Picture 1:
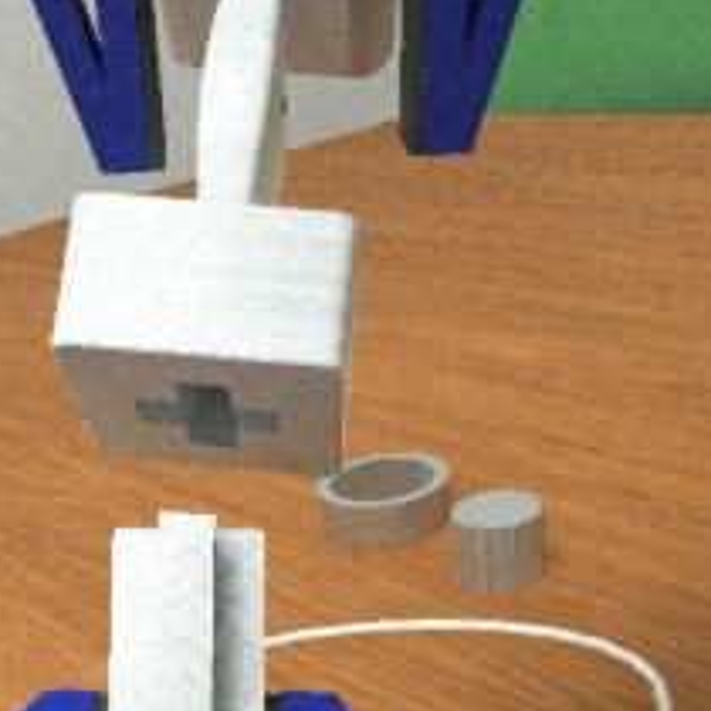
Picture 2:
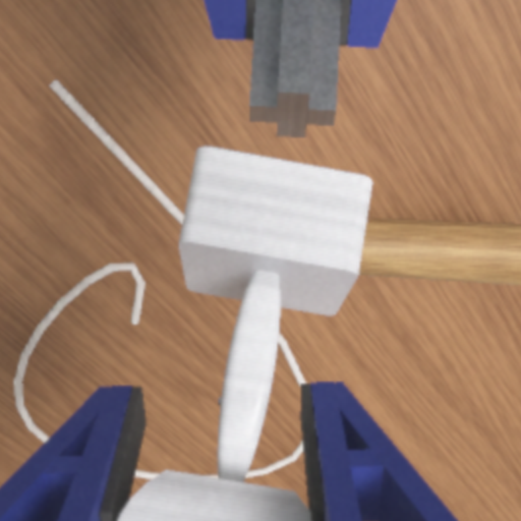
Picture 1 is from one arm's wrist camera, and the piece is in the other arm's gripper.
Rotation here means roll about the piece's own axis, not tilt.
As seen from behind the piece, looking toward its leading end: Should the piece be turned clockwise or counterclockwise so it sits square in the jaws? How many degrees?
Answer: Counterclockwise, 3°
